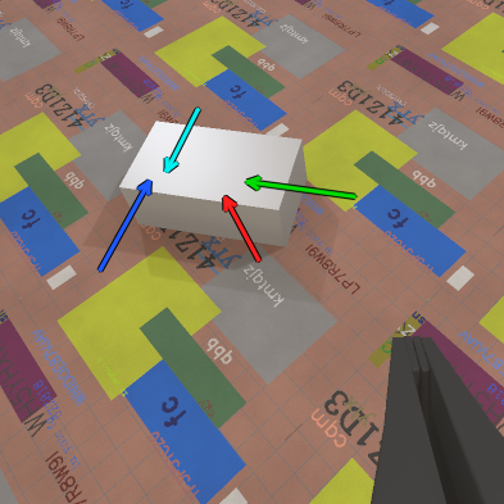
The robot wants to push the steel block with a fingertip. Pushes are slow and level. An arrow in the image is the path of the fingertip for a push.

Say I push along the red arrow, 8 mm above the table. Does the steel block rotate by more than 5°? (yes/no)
yes
